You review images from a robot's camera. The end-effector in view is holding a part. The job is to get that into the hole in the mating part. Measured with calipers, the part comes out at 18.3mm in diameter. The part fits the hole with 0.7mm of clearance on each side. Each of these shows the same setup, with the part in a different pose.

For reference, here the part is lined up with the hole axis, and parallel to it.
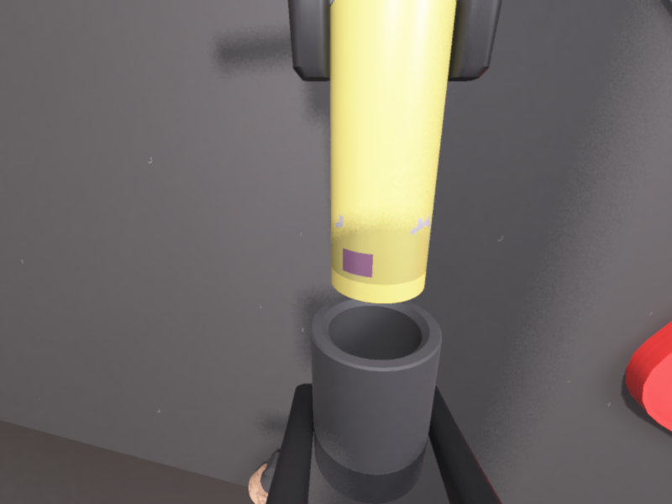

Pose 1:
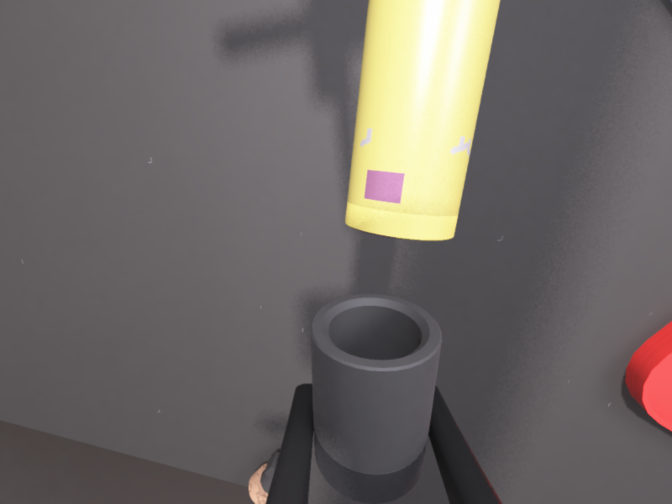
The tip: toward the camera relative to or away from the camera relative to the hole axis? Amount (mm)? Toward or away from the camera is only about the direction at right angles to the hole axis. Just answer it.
toward, 4.3 mm
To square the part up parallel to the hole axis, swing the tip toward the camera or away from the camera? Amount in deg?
away, 7 degrees
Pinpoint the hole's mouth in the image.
[374, 324]
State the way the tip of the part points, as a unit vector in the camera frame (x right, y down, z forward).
[-0.10, 0.96, 0.25]
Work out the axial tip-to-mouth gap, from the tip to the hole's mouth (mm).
22.3 mm

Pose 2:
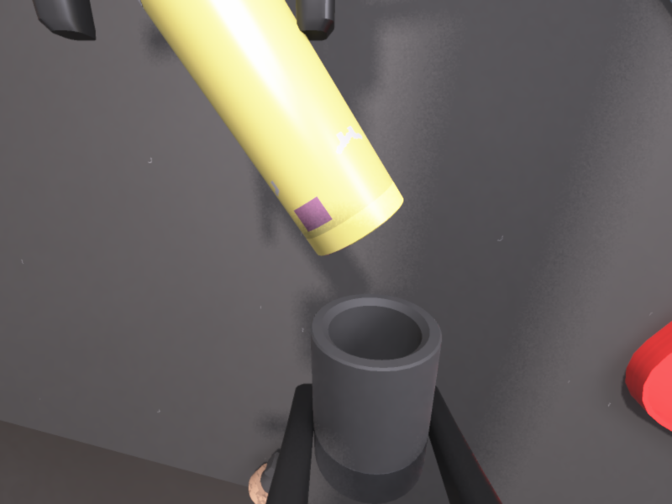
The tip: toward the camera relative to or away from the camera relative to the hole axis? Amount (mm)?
toward, 2.1 mm
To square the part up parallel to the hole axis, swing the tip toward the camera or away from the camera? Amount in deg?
away, 1 degree
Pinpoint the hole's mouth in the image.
[374, 324]
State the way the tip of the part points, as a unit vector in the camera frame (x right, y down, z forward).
[0.55, 0.80, 0.23]
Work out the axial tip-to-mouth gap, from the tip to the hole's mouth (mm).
21.8 mm

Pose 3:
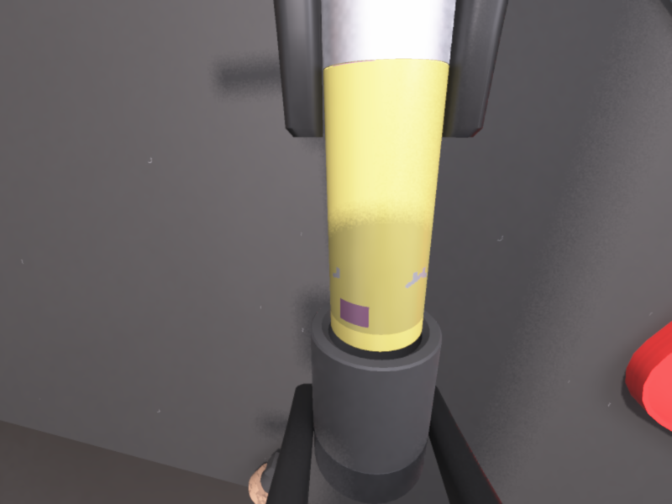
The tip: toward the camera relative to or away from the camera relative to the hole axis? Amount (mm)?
toward, 1.9 mm
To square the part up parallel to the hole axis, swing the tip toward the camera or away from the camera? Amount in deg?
toward, 2 degrees
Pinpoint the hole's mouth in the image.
[374, 324]
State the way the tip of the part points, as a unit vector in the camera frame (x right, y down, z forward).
[0.02, 0.92, 0.39]
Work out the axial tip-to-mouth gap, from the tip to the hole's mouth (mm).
1.6 mm

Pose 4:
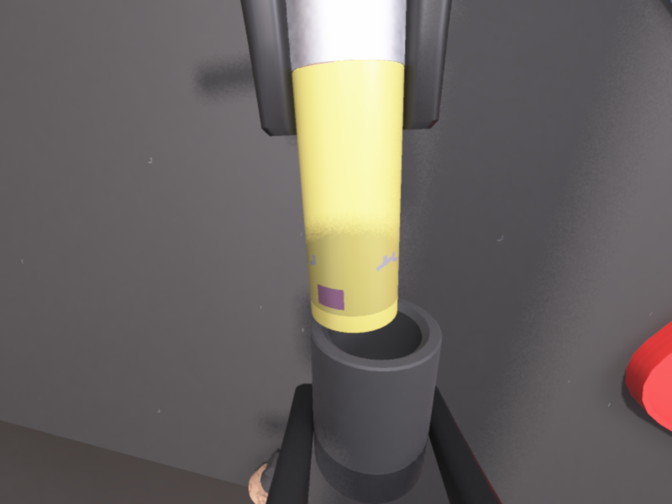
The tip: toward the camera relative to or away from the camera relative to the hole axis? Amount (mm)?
away, 1.9 mm
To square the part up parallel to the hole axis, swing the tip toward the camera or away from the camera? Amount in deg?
0 degrees
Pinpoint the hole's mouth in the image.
[374, 324]
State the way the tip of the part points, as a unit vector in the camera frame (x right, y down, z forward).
[0.04, 0.93, 0.36]
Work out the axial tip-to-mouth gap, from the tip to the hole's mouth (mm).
2.2 mm

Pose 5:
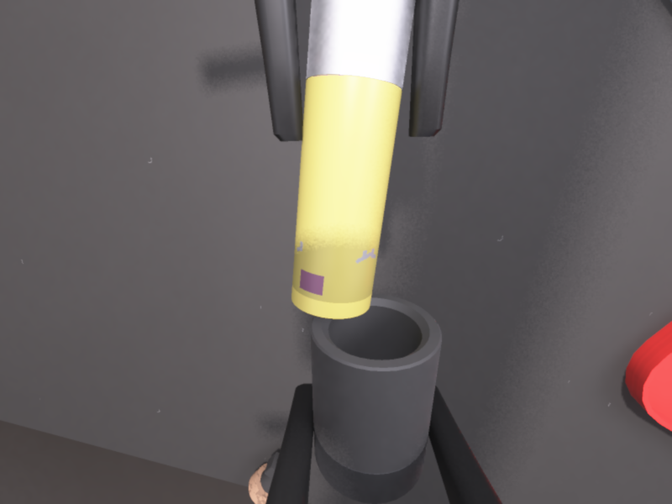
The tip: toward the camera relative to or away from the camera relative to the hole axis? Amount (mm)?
away, 7.3 mm
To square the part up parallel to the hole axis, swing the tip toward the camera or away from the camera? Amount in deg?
away, 4 degrees
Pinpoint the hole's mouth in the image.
[374, 324]
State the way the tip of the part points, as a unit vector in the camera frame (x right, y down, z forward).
[-0.10, 0.95, 0.29]
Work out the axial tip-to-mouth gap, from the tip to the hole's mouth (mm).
1.2 mm

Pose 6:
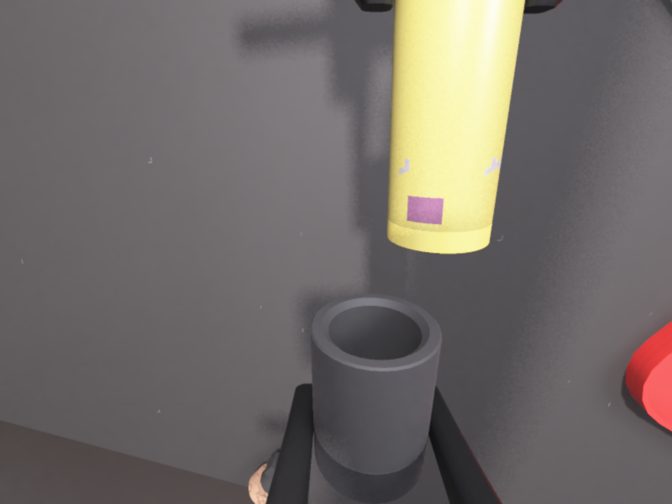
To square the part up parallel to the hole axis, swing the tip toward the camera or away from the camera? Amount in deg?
0 degrees
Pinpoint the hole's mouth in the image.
[374, 324]
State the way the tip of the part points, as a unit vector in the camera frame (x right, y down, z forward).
[0.03, 0.94, 0.35]
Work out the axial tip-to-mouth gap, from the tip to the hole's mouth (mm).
19.1 mm

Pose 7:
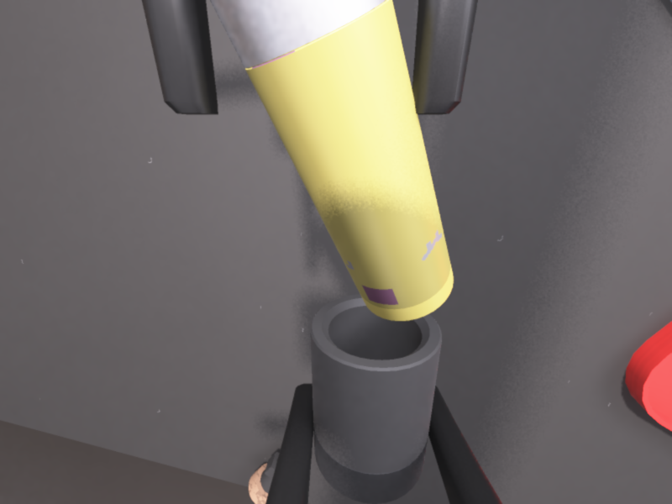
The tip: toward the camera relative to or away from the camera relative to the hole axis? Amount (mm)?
away, 1.4 mm
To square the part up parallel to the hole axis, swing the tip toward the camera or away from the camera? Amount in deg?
toward, 23 degrees
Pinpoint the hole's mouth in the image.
[374, 324]
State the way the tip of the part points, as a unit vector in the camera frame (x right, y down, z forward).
[0.37, 0.71, 0.60]
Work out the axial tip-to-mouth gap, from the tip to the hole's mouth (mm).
9.3 mm
